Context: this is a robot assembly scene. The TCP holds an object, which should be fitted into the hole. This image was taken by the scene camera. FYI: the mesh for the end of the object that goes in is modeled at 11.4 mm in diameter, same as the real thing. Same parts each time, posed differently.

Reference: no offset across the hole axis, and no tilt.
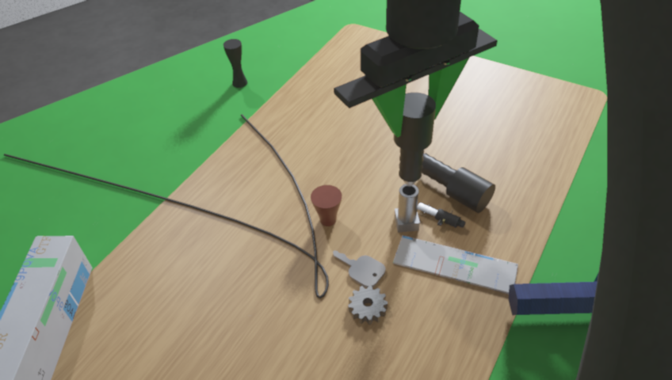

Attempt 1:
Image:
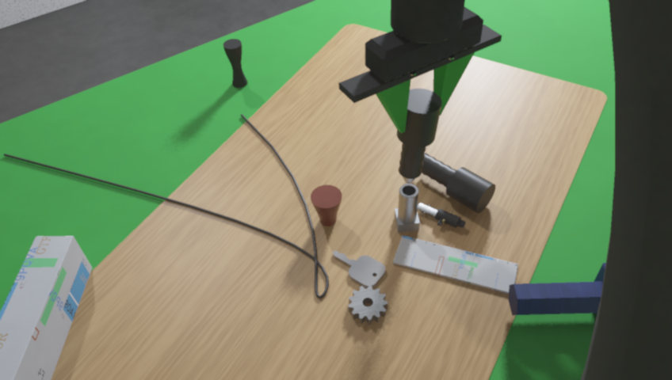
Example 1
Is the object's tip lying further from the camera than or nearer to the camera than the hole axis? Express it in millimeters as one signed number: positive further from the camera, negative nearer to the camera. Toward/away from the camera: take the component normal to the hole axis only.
1.7
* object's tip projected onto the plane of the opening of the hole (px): (407, 188)

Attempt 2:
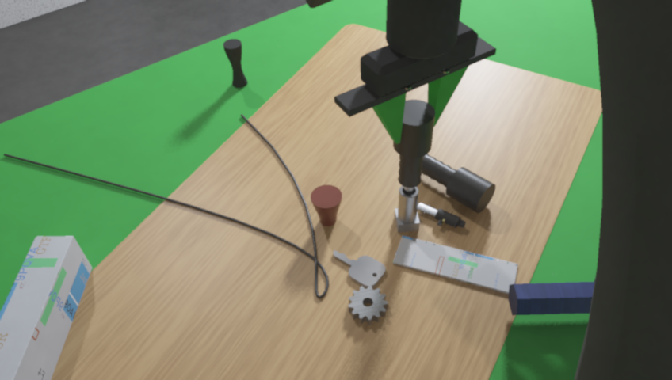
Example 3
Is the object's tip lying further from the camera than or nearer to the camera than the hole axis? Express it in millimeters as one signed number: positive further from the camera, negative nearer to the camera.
-0.1
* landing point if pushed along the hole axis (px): (408, 190)
